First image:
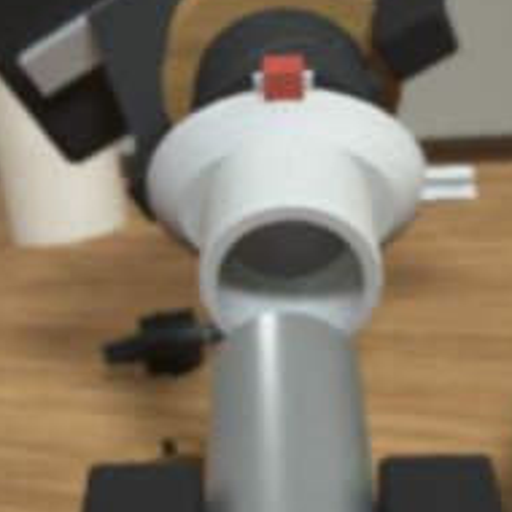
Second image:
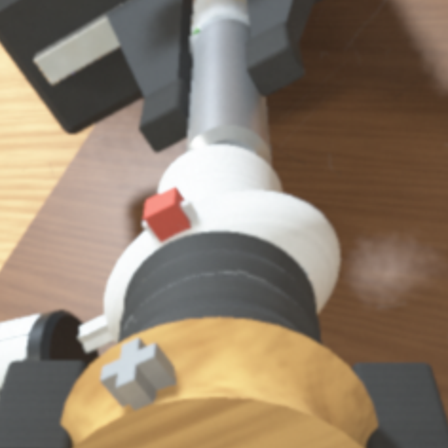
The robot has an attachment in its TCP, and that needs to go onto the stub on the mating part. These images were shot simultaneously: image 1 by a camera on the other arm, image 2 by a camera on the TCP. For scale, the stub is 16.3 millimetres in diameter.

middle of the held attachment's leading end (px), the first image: [290, 284]
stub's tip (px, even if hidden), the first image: [285, 363]
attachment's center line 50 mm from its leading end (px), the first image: [283, 107]
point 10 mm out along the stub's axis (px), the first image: [284, 312]
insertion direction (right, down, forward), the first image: [-0.01, 0.55, -0.84]
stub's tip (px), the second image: [228, 169]
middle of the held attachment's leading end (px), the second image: [220, 200]
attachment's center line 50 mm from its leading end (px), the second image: [219, 398]
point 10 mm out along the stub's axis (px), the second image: [229, 195]
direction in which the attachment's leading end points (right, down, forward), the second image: [0.01, -0.52, 0.85]
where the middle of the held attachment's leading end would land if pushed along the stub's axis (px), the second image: [220, 164]
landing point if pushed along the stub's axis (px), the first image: [293, 350]
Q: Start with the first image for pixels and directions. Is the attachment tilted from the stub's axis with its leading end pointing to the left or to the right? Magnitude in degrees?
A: 0°
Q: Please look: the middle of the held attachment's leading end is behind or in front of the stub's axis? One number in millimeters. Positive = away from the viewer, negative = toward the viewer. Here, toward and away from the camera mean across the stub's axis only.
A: -2
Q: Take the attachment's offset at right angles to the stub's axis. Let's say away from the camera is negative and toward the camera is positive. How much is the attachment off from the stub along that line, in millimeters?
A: +2 mm
